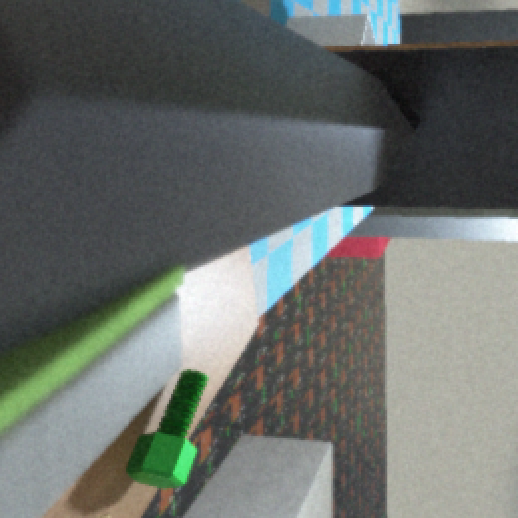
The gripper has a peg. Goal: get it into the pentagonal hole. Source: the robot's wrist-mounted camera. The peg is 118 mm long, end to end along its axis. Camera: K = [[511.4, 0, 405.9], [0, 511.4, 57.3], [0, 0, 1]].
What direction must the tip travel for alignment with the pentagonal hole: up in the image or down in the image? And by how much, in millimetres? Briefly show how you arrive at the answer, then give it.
Tip at (360, 132), pentagonal hole at (366, 121)
Gap along the axis ≈ 10.1 mm
Pushed straight in, it lands at (368, 126)
Its miss has a component of 5.7 px down in the image
Scale that way ≈ 3.41 px/mm
Offset = 5.7 / 3.41 = 1.7 mm
Answer: up, 1.7 mm
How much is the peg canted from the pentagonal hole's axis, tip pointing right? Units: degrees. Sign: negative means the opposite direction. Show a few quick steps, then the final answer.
Tip at (360, 132)
50 mm back along its center line: (291, 128)
If it were straight, that would be at (293, 180)
The difference has a component of 3.6 px left
At about 5.41 px/mm, that's 3.6 / 5.41 = 0.7 mm
Its tail end leans asin(0.7 / 50) = 1° that way, so its tip points right
Answer: +1
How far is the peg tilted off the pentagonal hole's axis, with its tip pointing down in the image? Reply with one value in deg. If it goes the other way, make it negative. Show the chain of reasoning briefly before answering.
Tip at (360, 132)
50 mm back along its center line: (291, 128)
If it were straight, that would be at (293, 180)
The difference has a component of 50.2 px up in the image
At about 5.63 px/mm, that's 50.2 / 5.63 = 8.9 mm
Its tail end leans asin(8.9 / 50) = 10° that way, so its tip points down in the image
Answer: +10
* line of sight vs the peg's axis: 14 degrees
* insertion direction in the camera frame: [0.15, -0.02, 0.99]
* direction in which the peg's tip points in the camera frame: [0.16, 0.16, 0.98]
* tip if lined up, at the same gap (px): (357, 126)
